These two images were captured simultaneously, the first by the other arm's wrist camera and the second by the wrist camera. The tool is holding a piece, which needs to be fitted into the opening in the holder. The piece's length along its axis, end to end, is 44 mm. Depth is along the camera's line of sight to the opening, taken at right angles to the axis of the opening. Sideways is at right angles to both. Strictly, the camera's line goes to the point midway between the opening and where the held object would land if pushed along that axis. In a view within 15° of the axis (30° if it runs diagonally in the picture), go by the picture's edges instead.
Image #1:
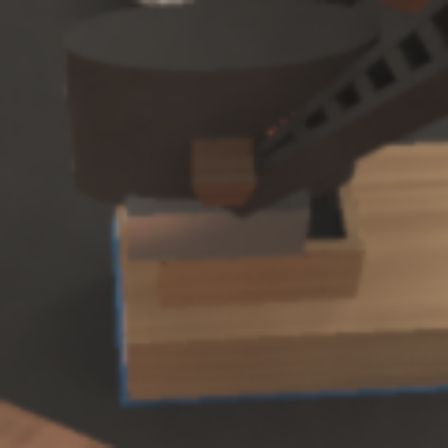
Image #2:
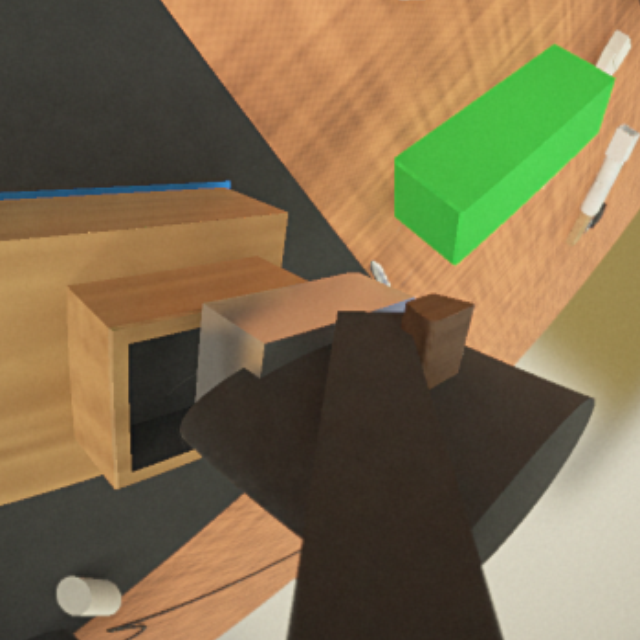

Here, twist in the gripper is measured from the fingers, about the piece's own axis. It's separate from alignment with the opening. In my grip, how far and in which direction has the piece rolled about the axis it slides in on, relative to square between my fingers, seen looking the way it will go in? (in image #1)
13° clockwise
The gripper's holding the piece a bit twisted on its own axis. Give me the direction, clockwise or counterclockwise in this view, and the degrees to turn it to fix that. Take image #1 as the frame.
Counterclockwise, 13°
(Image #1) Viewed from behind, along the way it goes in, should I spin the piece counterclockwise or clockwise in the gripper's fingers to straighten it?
counterclockwise
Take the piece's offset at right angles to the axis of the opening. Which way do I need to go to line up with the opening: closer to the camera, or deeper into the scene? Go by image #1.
Deeper into the scene.
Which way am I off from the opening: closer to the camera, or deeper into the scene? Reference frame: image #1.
Closer to the camera.
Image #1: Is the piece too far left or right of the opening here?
left
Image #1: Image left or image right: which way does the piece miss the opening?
Image left
